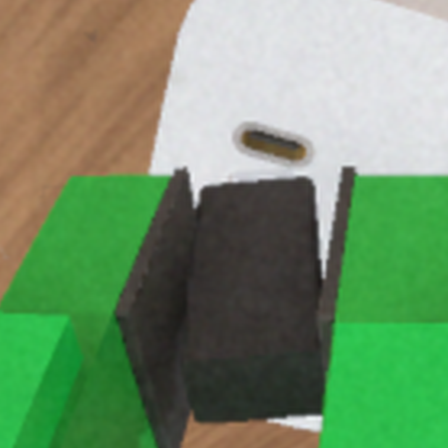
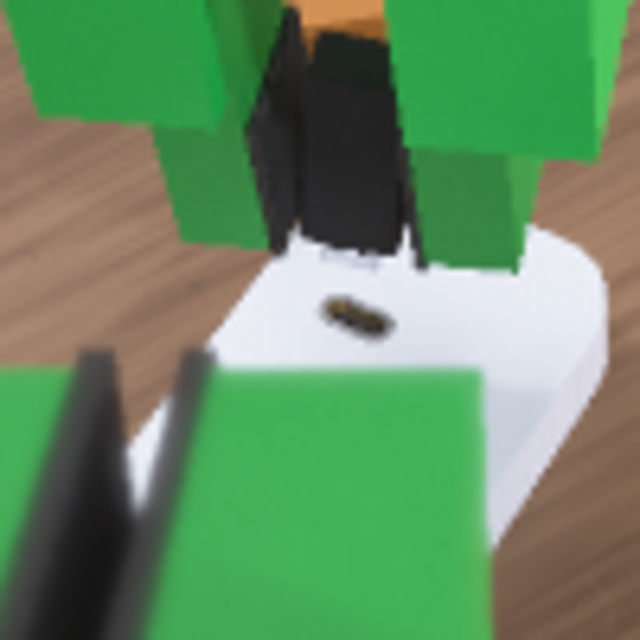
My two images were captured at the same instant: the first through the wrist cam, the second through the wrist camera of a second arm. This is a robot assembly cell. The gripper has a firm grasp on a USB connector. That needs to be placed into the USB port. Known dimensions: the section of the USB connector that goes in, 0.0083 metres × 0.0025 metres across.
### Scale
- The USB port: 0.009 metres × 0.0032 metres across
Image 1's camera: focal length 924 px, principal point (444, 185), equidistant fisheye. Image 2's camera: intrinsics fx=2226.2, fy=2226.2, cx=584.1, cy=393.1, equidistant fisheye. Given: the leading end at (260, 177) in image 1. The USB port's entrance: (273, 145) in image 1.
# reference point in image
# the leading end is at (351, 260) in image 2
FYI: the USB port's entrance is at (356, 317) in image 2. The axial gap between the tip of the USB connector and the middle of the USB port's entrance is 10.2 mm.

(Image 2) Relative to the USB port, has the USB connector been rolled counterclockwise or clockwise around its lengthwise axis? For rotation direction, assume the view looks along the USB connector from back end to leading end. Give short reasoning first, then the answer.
Across its leading end, its midline runs from (320, 254) to (382, 266)
Matched to the USB port, that would run from (324, 246) to (378, 274)
So it's rolled about 20° counterclockwise
So: counterclockwise

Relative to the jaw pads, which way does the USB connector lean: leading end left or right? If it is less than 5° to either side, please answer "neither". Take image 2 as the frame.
left

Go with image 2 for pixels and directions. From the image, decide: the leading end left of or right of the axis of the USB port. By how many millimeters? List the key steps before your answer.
Leading end at (351, 260), USB port at (356, 317)
Gap along the axis ≈ 10.2 mm
Pushed straight in, it lands at (359, 307)
Its miss has a component of 4.7 px right
Scale that way ≈ 7.55 px/mm
Offset = 4.7 / 7.55 = 0.6 mm
So: right, 0.6 mm

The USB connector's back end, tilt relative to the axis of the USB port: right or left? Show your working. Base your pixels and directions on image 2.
Leading end at (351, 260)
30 mm back along its center line: (362, 102)
If it were straight, that would be at (324, 105)
The difference has a component of 37.5 px right
At about 8.45 px/mm, that's 37.5 / 8.45 = 4.4 mm
Its back end leans asin(4.4 / 30) = 8° that way, so its leading end points left
So: right
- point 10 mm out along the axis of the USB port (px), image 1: (262, 188)
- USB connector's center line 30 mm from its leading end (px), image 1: (257, 339)
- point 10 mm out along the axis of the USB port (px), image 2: (348, 271)
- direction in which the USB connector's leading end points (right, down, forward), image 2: [-0.13, 0.58, 0.81]
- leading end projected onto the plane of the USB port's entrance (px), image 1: (272, 134)

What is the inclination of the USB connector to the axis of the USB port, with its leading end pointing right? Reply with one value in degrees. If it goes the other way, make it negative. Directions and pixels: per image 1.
-7

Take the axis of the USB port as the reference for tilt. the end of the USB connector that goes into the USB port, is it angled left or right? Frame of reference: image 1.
left
